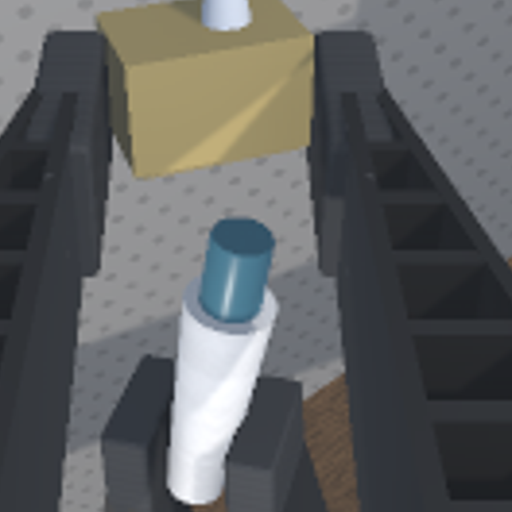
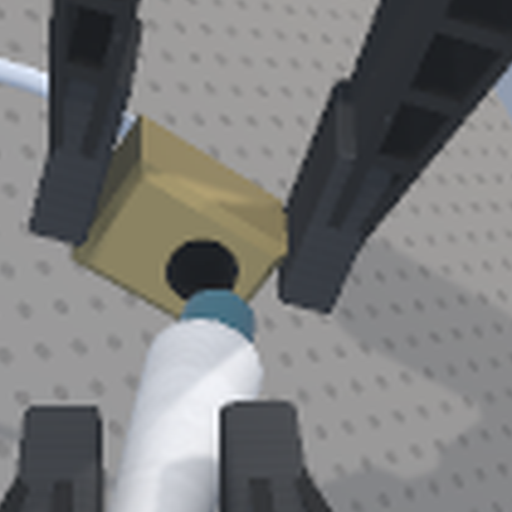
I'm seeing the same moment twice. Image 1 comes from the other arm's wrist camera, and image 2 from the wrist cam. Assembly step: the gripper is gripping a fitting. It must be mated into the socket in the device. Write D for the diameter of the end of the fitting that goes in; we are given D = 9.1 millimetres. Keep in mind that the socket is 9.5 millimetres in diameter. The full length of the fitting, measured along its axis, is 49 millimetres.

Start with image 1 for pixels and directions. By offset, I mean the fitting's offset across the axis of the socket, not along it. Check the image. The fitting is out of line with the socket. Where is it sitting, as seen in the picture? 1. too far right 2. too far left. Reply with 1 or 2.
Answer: 1

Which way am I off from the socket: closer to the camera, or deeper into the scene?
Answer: Closer to the camera.

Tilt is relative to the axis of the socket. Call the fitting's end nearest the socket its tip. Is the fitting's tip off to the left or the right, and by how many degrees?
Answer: The right, 11°

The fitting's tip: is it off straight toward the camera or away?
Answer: Toward, by 3°.

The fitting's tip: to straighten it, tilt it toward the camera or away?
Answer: Away, by 3°.
